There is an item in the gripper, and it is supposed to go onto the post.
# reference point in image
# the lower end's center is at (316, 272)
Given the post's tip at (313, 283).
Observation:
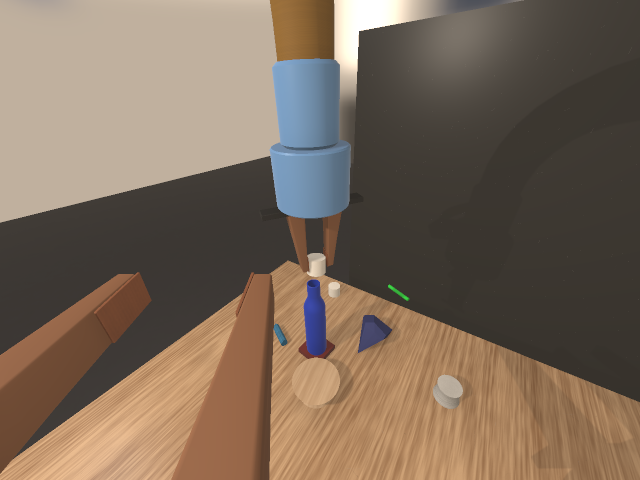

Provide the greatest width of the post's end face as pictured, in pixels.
13 px
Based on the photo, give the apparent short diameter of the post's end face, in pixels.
9 px
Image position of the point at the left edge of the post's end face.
(306, 283)
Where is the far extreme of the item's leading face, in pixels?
(315, 267)
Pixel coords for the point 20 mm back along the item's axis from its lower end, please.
(316, 257)
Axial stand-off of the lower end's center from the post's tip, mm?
19.5 mm
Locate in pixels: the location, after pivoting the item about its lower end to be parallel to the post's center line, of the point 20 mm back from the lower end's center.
(315, 258)
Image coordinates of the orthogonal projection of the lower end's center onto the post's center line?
(312, 271)
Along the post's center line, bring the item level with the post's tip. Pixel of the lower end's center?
(316, 284)
